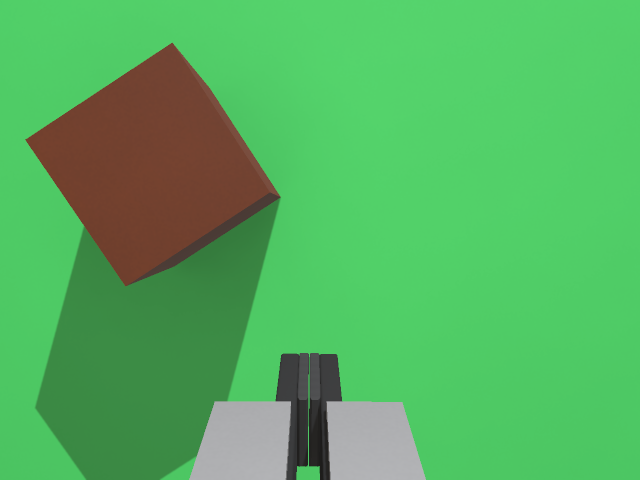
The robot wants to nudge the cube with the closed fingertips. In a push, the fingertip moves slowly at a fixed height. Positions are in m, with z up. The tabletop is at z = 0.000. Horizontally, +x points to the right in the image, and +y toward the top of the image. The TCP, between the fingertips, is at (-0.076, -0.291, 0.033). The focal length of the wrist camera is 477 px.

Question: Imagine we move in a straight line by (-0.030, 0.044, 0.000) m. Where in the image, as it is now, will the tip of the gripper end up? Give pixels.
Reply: (183, 201)

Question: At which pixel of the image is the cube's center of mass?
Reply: (173, 173)

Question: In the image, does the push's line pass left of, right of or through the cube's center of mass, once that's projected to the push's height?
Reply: Through it

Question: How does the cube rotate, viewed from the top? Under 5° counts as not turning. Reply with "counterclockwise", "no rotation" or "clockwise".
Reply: no rotation
